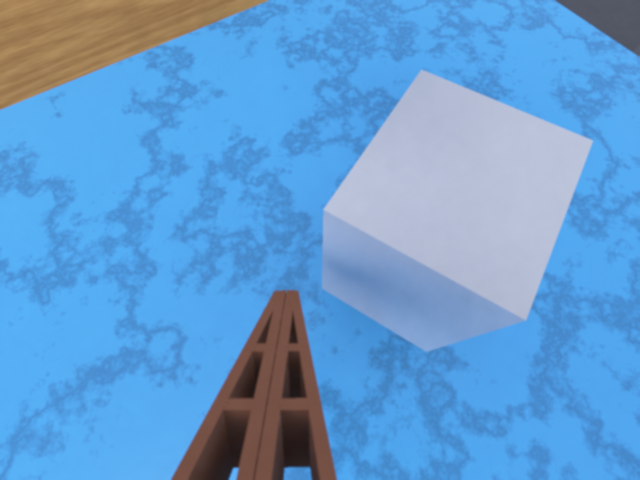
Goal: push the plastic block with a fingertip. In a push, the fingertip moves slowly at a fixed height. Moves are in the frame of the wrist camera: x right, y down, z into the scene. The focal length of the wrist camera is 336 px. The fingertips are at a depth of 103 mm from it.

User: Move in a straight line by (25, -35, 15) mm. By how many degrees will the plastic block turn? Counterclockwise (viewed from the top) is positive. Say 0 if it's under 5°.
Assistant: -19

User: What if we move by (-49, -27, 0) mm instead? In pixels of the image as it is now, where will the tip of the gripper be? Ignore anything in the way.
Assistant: (128, 224)

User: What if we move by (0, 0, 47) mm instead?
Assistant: (297, 288)
